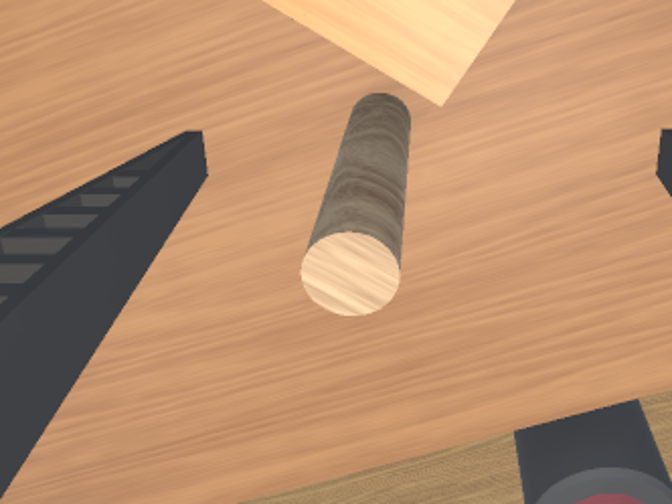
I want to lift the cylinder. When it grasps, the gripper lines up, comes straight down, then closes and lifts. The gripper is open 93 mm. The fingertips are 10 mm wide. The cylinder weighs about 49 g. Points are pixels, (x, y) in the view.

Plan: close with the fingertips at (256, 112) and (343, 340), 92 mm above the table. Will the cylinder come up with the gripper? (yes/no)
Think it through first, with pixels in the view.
Way in: clear.
The fingers overlap it by 23 mm from their tips.
They only catch its edge, so the first finger pushes it aside.
Answer: no
